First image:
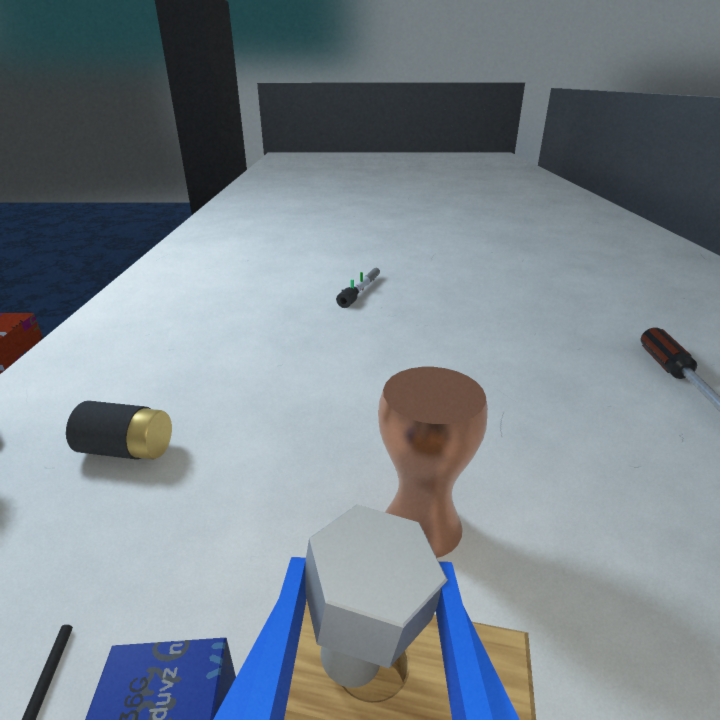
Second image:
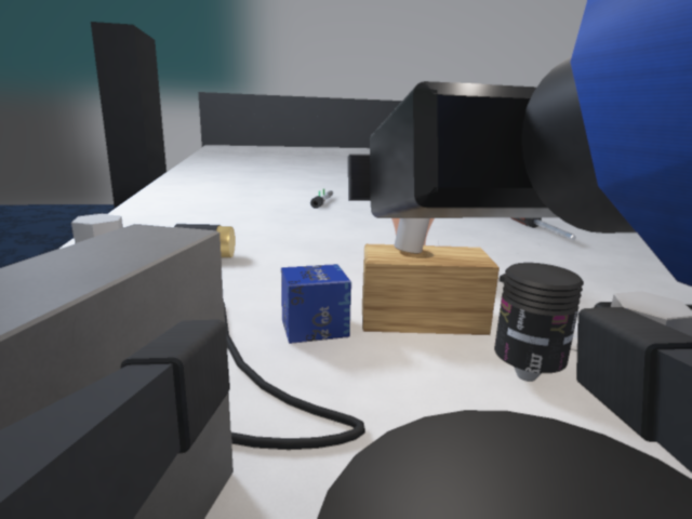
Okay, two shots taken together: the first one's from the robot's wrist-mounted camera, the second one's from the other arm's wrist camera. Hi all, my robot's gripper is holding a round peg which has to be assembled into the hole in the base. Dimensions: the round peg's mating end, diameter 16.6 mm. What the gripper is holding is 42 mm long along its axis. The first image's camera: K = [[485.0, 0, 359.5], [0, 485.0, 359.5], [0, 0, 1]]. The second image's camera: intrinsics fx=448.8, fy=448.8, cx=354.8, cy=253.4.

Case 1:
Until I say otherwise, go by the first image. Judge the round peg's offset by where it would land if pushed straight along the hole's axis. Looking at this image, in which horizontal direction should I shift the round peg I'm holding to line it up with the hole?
To the right.

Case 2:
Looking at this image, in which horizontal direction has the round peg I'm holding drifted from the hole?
To the left.

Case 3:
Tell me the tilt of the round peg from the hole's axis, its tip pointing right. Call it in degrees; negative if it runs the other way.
-9

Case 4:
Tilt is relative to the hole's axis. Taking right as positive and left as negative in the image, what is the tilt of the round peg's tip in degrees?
-9°
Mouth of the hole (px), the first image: x=372, y=660
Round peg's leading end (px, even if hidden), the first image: x=350, y=656
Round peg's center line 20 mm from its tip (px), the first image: x=362, y=612
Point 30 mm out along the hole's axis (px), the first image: x=373, y=592
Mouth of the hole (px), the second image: x=417, y=252
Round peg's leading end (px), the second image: x=407, y=249
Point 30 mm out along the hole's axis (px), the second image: x=421, y=202
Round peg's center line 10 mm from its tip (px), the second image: x=411, y=233
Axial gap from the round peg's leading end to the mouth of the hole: 2.0 mm
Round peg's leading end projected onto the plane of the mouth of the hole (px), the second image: x=407, y=253
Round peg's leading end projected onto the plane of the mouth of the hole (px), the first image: x=350, y=660

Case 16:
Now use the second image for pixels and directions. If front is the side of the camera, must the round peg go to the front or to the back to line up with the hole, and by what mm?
To the back, 2.1 mm.
